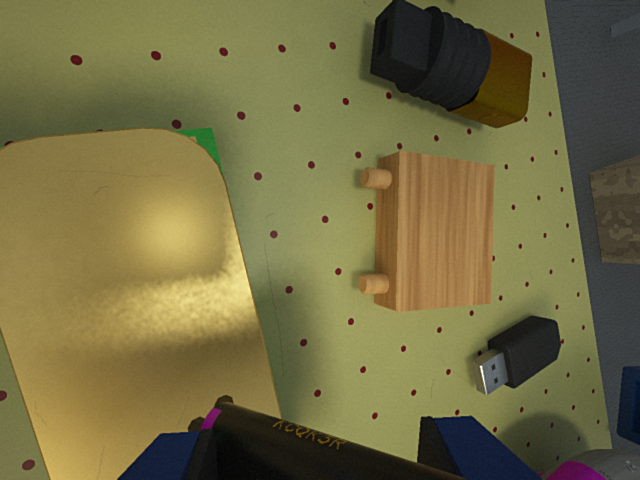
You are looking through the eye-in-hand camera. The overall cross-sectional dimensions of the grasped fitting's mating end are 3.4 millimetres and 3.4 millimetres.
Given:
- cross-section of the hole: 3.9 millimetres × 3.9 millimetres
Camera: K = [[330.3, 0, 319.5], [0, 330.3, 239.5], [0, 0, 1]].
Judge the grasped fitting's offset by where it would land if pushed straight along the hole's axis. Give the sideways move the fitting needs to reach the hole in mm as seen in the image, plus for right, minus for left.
+6 mm
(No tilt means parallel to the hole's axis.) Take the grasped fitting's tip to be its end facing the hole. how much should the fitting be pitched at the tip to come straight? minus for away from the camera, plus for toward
+3°
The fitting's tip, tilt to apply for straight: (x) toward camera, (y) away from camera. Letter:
x
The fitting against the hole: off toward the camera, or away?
toward the camera
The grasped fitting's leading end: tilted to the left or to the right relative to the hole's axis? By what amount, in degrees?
Left, 27°
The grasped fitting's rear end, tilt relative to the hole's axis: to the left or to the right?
Right
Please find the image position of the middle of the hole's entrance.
[224, 404]
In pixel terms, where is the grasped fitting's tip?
[195, 427]
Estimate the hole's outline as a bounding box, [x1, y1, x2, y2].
[214, 395, 233, 414]
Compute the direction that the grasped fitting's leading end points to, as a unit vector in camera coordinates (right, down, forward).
[-0.77, 0.12, 0.63]
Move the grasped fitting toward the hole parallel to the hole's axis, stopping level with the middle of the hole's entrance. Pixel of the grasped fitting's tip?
[192, 398]
